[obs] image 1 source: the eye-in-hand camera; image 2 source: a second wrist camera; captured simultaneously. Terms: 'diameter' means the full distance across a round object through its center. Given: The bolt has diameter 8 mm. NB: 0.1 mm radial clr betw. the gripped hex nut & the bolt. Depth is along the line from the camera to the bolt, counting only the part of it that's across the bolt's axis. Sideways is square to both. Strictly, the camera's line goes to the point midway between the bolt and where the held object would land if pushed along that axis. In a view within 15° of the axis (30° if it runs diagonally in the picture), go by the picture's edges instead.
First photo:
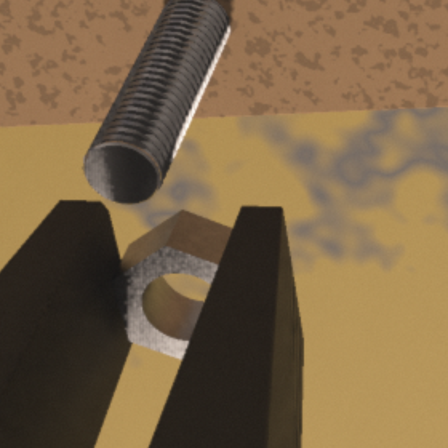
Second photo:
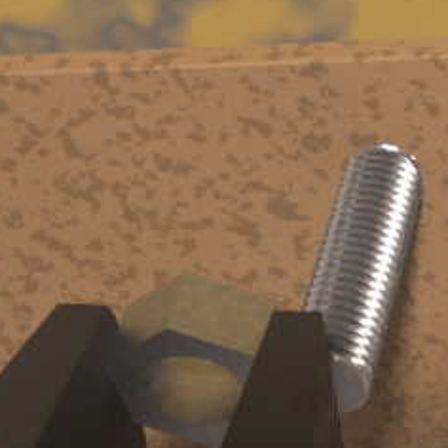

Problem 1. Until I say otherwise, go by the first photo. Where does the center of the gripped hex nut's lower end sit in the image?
x=200, y=268
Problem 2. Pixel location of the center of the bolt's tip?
x=121, y=175
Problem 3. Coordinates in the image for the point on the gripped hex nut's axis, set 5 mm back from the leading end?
x=188, y=297
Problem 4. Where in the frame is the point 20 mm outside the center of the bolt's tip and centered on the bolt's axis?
x=58, y=303
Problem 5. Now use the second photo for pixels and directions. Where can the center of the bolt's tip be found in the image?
x=324, y=386
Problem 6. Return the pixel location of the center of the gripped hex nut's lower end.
x=214, y=331
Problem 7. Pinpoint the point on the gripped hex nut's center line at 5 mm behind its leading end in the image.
x=200, y=374
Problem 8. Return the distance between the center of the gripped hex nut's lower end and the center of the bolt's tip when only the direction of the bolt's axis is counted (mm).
3.2 mm
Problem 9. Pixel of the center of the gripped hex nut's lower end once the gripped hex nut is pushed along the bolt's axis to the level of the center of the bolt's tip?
x=224, y=305
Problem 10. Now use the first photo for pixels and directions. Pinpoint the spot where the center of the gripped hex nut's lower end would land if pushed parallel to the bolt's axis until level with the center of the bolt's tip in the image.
x=208, y=249
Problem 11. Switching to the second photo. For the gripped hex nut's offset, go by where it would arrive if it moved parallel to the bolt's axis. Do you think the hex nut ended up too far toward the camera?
Yes
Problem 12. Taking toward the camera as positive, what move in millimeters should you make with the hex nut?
-5.9 mm
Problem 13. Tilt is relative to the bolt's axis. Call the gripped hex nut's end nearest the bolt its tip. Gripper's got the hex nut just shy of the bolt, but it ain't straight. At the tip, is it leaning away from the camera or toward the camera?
Toward
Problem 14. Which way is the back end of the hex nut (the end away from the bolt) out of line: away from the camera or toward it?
Away from the camera
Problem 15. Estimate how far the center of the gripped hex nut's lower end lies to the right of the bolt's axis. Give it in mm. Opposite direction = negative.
-10.2
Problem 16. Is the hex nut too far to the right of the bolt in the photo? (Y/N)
N
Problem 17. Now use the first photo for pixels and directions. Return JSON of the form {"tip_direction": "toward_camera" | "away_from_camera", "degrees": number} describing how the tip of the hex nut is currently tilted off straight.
{"tip_direction": "away_from_camera", "degrees": 4}
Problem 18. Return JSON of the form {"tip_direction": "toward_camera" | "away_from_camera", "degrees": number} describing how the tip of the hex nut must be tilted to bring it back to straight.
{"tip_direction": "toward_camera", "degrees": 4}
